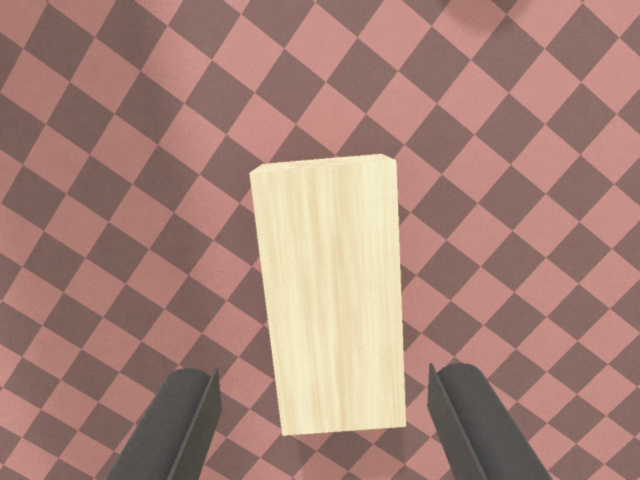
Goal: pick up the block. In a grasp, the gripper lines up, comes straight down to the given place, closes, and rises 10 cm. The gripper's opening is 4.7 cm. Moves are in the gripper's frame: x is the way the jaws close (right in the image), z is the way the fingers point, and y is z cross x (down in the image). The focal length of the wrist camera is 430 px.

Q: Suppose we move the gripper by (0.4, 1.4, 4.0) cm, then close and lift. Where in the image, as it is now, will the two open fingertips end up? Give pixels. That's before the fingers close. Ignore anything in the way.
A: (262, 352) and (407, 350)

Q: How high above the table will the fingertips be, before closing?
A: 2.1 cm

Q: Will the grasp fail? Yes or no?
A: No
